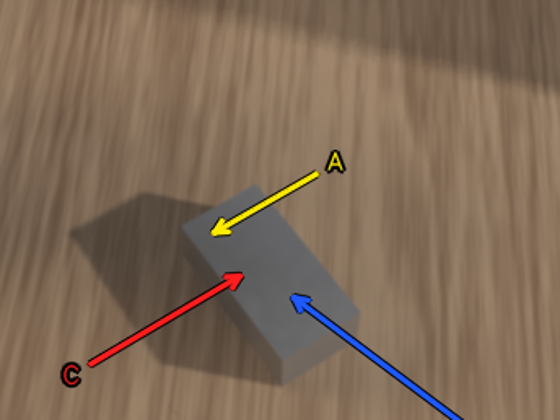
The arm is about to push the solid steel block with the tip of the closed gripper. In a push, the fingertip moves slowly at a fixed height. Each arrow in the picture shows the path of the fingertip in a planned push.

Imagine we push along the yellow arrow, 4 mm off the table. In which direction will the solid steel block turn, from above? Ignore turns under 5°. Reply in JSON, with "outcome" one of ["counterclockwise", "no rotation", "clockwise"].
{"outcome": "counterclockwise"}
